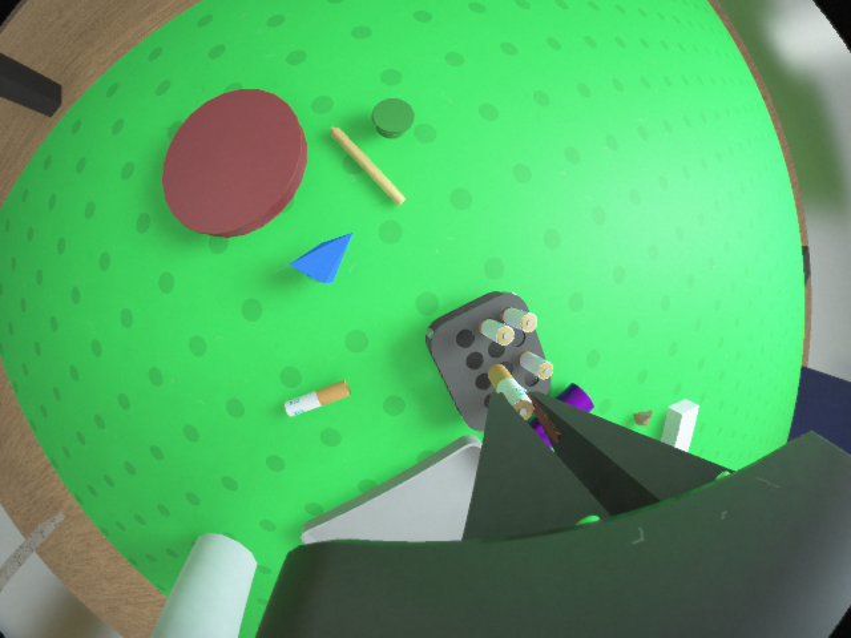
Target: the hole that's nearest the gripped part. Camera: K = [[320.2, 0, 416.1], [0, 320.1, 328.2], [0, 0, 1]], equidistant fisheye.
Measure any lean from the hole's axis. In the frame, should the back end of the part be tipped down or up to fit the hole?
up

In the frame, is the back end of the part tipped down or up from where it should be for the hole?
down

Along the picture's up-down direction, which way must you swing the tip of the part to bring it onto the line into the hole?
Downward

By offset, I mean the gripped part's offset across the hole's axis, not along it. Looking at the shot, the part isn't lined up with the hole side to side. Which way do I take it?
Left

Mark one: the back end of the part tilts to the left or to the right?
left

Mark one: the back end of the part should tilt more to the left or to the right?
right

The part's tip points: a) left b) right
b
